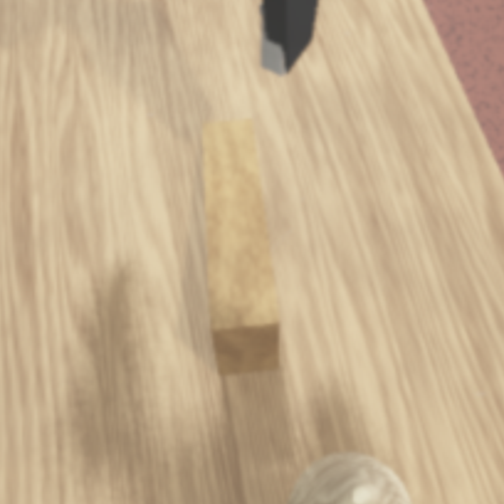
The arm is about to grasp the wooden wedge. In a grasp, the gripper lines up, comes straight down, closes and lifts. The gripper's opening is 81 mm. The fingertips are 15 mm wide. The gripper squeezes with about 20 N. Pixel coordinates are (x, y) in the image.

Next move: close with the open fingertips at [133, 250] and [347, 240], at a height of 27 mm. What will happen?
It's held firmly, and lifts cleanly.
